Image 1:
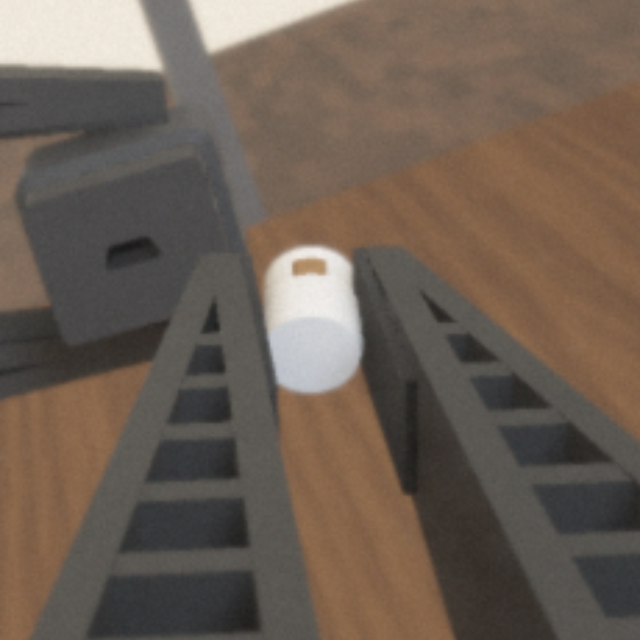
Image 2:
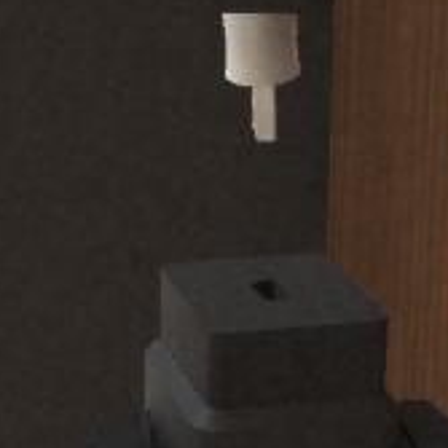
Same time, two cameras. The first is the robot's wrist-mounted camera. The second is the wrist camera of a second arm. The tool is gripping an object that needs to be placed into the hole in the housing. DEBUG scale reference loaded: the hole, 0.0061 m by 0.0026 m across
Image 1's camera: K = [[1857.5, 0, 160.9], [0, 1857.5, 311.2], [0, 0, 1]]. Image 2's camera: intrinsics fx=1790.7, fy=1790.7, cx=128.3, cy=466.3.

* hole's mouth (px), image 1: (131, 252)
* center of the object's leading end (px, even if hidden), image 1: (310, 270)
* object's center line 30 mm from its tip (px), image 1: (310, 343)
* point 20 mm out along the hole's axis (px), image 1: (125, 307)
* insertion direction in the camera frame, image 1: [0.01, -0.29, 0.96]
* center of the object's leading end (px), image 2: (265, 134)
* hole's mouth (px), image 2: (270, 290)
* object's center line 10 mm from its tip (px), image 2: (260, 32)
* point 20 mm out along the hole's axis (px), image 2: (276, 67)
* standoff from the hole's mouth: 9.7 mm
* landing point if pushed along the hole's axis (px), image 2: (262, 231)
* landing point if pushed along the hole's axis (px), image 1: (304, 245)

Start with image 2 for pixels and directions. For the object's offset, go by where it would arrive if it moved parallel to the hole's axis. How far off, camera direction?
18.2 mm too far from the camera.

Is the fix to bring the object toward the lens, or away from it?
Toward the lens, 18.2 mm.

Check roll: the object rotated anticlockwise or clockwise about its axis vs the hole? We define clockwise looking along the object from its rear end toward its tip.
clockwise

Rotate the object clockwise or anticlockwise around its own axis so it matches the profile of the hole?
anticlockwise

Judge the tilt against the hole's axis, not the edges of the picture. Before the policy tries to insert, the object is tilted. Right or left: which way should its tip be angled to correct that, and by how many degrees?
Left, 4 degrees

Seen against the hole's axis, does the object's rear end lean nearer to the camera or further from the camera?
nearer
